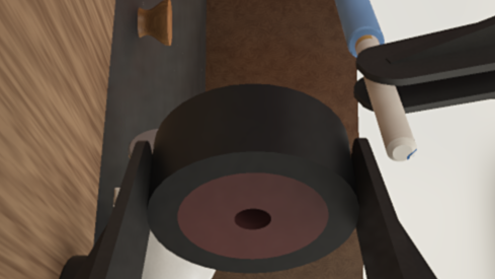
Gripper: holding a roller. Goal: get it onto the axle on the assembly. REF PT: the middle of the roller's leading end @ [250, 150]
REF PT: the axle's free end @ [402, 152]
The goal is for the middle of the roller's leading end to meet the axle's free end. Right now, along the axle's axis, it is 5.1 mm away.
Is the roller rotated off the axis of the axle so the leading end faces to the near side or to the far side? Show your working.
If it were straight, the roller would be seen about 37° from end-on
It's seen about 50° from end-on
Its tail end leans 50 - 37 = 13° to the far side, so its leading end points to the near side
Answer: Near side
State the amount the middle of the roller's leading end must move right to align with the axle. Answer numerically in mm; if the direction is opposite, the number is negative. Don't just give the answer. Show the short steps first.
Leading end at [250, 150], axle at [402, 152]
Gap along the axis ≈ 5.1 mm
Pushed straight on, it lands at [250, 137]
Its miss has a component of 146.9 px left
Scale that way ≈ 4.31 px/mm
Offset = 146.9 / 4.31 = 34.1 mm
Answer: +34.1
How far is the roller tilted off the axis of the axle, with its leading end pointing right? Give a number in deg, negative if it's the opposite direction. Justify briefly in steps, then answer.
Leading end at [250, 150]
10 mm back along its center line: [251, 186]
If it were straight, that would be at [251, 178]
The difference has a component of 1.7 px left
At about 4.62 px/mm, that's 1.7 / 4.62 = 0.4 mm
Its tail end leans asin(0.4 / 10) = 2° that way, so its leading end points right
Answer: +2
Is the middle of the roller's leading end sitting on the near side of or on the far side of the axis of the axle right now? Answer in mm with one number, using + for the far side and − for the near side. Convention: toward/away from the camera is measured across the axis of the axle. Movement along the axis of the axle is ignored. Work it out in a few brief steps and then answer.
Leading end at [250, 150], axle at [402, 152]
Gap along the axis ≈ 5.1 mm
Pushed straight on, it lands at [250, 137]
Its miss has a component of 40.9 px to the near side
Scale that way ≈ 3.44 px/mm
Offset = 40.9 / 3.44 = 11.9 mm
Answer: -11.9
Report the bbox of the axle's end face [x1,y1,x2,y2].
[392, 144, 412, 160]
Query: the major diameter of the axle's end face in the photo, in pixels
20 px
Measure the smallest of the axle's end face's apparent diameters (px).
16 px
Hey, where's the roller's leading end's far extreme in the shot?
[268, 205]
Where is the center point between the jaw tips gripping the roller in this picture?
[251, 161]
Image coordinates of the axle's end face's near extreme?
[401, 145]
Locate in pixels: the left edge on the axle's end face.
[392, 154]
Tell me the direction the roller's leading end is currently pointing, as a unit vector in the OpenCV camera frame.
[0.00, -0.72, 0.69]
